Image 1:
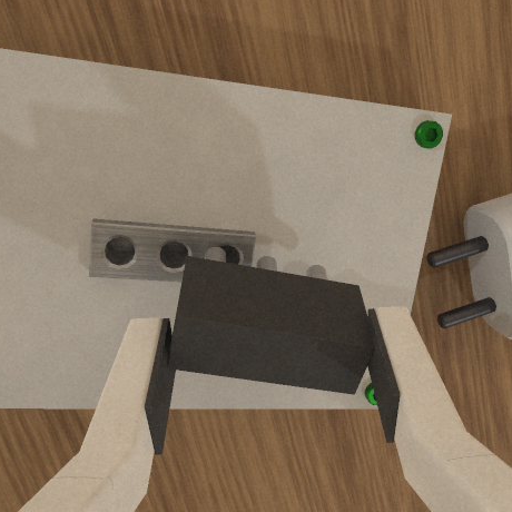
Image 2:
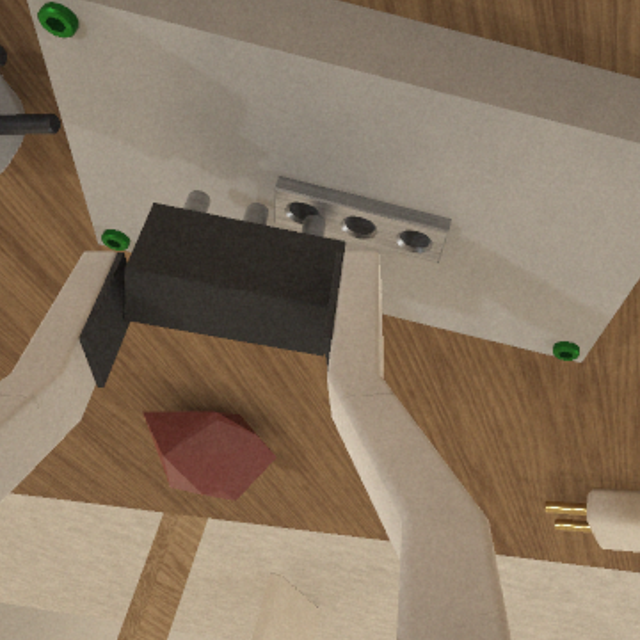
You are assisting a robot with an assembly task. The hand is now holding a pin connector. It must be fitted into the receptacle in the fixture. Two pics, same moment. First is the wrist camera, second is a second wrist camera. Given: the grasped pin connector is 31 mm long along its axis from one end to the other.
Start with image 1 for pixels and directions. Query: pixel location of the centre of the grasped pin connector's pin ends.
[266, 264]

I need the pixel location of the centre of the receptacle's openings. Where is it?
[174, 256]

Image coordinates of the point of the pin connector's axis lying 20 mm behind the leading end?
[269, 320]

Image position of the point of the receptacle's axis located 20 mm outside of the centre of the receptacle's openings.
[177, 286]

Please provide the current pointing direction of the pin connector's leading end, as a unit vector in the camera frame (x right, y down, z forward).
[-0.04, -0.53, 0.84]

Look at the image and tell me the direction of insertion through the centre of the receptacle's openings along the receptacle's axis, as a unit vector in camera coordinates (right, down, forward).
[-0.21, -0.27, 0.94]

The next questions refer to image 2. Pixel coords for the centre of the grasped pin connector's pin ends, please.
[257, 211]

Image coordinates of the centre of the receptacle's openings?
[359, 227]

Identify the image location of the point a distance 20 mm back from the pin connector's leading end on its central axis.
[239, 274]

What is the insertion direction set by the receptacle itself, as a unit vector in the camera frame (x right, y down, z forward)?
[0.18, -0.81, 0.56]

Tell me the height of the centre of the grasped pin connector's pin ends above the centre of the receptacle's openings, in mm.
2.1

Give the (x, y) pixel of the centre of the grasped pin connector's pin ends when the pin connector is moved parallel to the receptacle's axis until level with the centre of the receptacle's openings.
[260, 203]

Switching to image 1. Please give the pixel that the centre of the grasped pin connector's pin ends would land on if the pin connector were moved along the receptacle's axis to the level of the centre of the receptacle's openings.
[265, 261]

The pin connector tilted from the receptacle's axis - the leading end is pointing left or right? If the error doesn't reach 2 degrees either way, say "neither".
right

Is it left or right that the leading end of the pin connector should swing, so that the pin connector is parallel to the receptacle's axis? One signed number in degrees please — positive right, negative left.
-13.8

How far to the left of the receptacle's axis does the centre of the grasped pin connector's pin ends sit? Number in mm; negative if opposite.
-19.1

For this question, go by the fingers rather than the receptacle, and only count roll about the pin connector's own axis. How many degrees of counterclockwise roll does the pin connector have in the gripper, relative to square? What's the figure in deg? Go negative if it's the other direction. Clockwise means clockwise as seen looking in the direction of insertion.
-14.9

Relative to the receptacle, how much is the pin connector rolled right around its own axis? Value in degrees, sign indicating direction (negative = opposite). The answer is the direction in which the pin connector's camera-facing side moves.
3.6

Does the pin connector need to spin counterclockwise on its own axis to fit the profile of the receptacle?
yes

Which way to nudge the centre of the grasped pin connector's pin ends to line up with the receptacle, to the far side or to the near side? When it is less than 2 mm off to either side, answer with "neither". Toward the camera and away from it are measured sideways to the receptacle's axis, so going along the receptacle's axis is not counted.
near side

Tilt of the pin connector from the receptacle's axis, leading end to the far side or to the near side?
near side

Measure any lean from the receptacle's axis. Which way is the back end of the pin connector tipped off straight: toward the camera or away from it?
The back end is tipped away from the camera.
